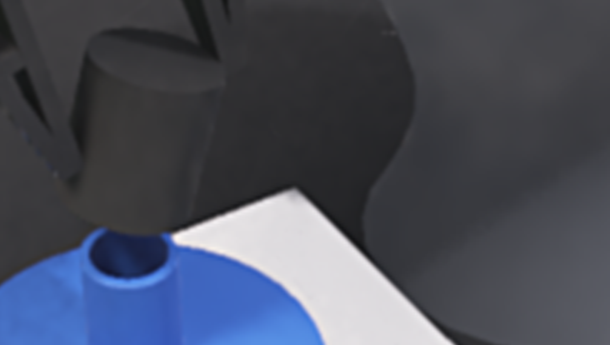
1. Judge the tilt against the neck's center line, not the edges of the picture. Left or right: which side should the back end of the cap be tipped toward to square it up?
Left
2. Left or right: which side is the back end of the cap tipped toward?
Right
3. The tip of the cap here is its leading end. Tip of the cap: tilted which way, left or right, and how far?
15° to the left
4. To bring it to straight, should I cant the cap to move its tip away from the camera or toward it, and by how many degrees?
Tip away from the camera, 10°
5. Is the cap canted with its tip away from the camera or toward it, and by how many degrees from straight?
Tip toward the camera, 10°
